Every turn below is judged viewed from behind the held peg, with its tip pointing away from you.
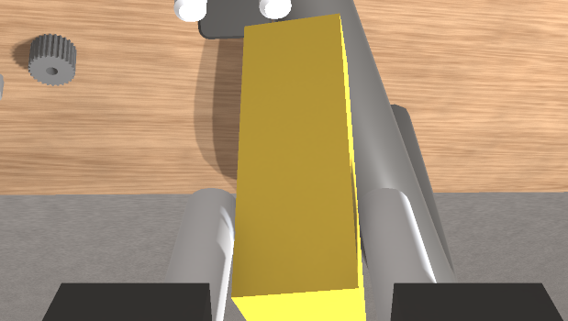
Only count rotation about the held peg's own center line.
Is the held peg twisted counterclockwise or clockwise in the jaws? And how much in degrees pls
counterclockwise, 10°

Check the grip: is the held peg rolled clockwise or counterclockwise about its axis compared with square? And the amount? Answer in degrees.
counterclockwise, 10°
